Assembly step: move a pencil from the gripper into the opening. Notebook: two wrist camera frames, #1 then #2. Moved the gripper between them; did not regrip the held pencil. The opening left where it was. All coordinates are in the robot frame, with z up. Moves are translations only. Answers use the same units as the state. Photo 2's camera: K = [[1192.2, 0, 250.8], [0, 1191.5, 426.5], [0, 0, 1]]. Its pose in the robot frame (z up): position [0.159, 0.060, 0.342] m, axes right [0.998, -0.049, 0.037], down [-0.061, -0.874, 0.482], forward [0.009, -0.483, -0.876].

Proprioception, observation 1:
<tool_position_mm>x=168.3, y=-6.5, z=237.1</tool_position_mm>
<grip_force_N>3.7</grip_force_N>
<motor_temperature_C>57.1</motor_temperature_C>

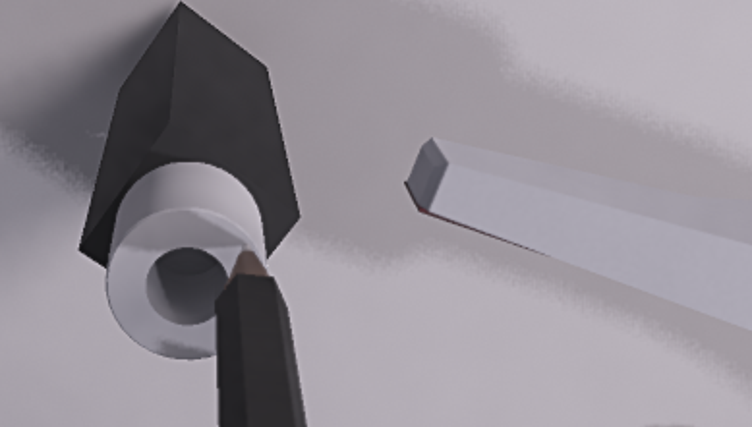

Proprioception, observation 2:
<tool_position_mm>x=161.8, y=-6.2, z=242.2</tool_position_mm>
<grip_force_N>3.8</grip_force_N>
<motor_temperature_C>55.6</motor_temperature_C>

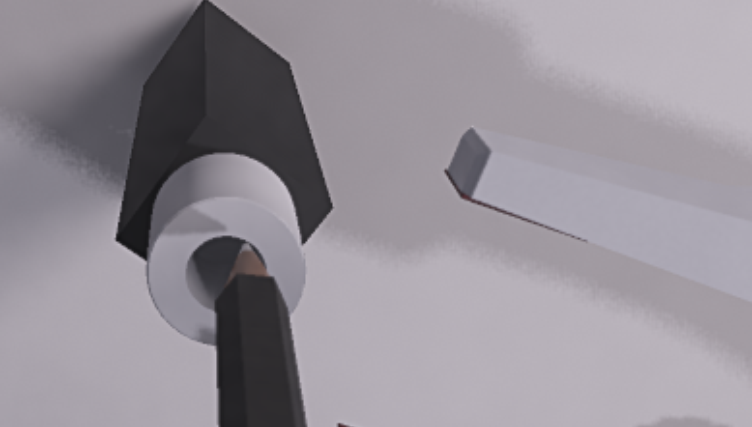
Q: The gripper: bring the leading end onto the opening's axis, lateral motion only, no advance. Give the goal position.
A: x=158.3, y=-13.4, z=242.2
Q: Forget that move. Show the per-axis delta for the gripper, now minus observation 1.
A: x=-6.5, y=0.3, z=5.1
